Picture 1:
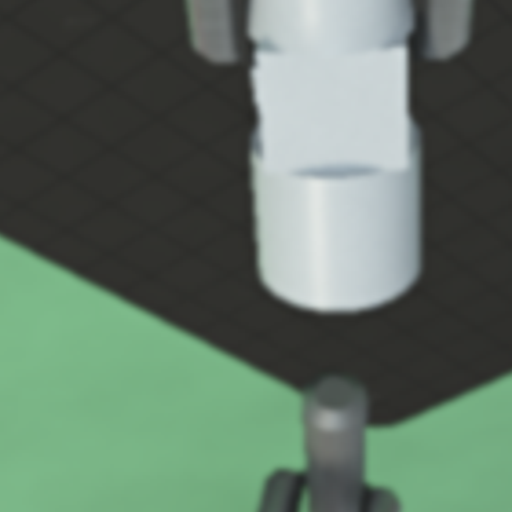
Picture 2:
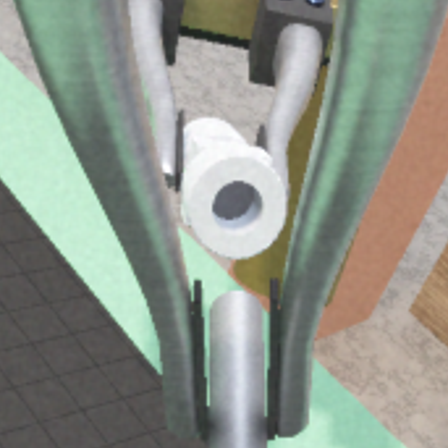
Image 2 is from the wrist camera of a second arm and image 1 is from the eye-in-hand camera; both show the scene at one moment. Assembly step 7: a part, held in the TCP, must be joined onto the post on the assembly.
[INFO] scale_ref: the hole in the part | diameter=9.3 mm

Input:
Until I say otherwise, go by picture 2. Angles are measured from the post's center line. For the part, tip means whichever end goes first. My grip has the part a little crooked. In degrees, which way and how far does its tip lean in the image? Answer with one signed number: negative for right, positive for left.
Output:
-6°

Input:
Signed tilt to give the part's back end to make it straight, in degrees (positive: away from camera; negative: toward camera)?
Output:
-24°

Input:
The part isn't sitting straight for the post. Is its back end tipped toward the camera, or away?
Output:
Away

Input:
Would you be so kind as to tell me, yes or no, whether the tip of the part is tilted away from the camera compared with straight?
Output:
No

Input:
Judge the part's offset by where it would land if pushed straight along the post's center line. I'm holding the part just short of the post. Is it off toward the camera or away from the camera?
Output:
It's off away from the camera.

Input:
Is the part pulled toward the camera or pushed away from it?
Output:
pushed

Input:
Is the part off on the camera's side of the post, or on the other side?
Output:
the other side
